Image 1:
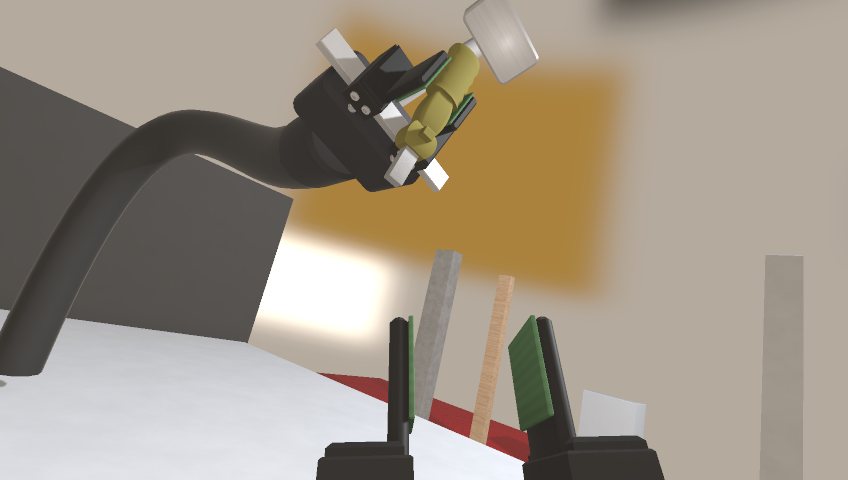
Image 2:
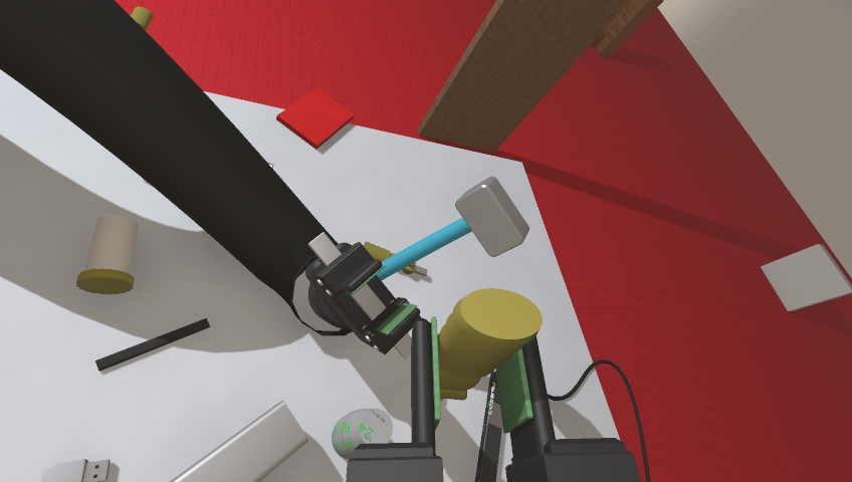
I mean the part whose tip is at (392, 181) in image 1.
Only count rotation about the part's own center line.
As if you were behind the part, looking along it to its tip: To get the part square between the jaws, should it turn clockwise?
No
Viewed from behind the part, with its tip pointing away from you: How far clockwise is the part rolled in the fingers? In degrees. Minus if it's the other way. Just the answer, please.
5
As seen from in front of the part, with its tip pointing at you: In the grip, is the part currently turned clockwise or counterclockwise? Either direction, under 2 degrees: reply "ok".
Counterclockwise
